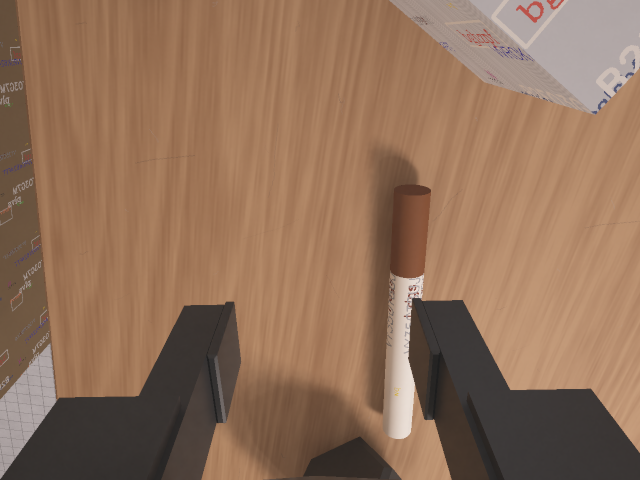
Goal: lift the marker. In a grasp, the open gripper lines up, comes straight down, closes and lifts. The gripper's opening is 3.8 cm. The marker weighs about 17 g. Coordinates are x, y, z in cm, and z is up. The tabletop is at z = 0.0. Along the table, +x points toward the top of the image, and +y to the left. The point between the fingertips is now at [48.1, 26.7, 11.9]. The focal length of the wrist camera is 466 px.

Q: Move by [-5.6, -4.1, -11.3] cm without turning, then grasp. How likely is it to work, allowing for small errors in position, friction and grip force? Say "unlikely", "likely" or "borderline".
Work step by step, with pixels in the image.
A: Open fingertips: [367, 293] and [444, 291]
Their height above the table: 0.6 cm
Way in: clear.
The fingers overlap it by 1.0 cm from their tips.
Width at the pads: 1.5 cm
Once gripped, the pads press on it head-on.
Weight: about 17 g
Center of mass: [403, 322], 1.6 cm horizontally from the middle of where it's gripped
The pads can hold that.
Answer: likely

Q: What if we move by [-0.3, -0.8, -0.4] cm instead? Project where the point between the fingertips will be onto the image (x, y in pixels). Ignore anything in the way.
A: [356, 328]

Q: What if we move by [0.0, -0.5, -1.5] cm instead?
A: [342, 295]

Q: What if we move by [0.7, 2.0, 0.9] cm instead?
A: [222, 325]

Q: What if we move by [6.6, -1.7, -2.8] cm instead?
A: [400, 7]

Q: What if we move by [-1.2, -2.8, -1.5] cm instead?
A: [431, 335]

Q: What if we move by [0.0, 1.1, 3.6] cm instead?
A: [249, 471]

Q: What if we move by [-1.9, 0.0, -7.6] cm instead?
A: [322, 257]

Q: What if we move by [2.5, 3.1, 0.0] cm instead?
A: [170, 227]
